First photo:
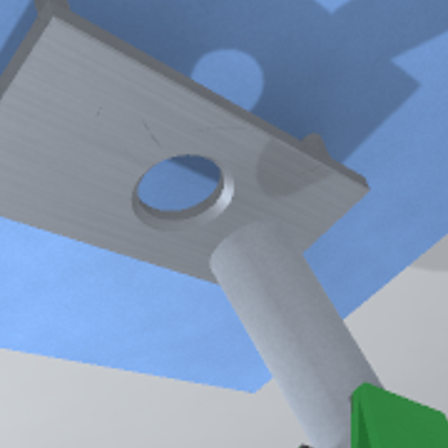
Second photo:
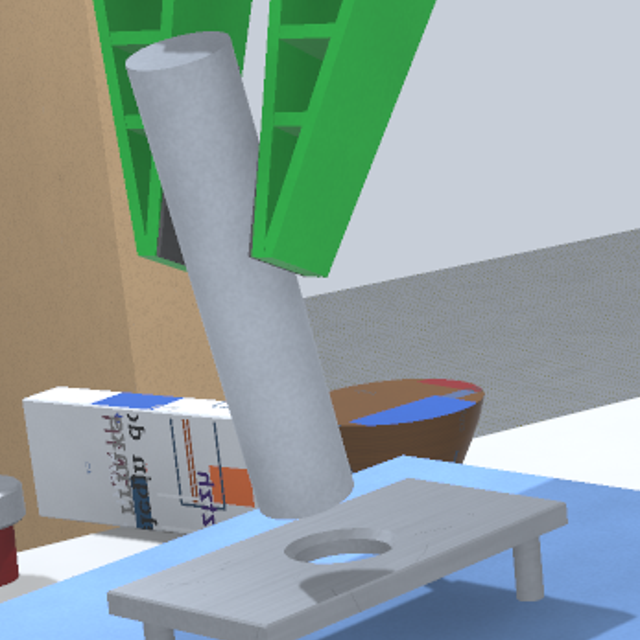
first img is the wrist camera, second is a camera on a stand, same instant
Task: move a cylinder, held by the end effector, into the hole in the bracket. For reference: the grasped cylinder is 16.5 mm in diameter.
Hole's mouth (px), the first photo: (183, 195)
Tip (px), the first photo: (248, 248)
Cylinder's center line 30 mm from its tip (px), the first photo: (324, 377)
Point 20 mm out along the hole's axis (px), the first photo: (212, 277)
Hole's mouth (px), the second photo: (342, 545)
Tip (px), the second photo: (306, 495)
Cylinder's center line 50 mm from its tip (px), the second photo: (226, 220)
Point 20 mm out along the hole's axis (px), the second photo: (329, 433)
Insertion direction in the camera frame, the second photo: [0.08, 0.95, 0.30]
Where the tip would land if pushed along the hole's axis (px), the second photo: (314, 563)
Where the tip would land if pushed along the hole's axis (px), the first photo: (230, 201)

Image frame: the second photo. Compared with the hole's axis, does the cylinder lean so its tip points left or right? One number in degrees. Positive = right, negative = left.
+9

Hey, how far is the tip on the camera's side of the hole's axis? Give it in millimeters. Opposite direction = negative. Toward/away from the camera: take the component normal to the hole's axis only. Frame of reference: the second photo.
+8.7

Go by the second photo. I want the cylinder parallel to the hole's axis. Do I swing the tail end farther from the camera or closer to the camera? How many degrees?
Farther, 10°

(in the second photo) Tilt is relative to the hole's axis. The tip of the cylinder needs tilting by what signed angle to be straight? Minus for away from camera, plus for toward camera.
+10°

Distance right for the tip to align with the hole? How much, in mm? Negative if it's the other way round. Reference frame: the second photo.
+5.1

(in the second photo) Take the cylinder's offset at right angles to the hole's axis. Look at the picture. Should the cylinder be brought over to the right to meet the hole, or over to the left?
right

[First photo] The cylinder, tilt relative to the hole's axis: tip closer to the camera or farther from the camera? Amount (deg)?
Closer, 10°

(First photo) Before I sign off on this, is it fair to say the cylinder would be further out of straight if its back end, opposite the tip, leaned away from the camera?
Yes
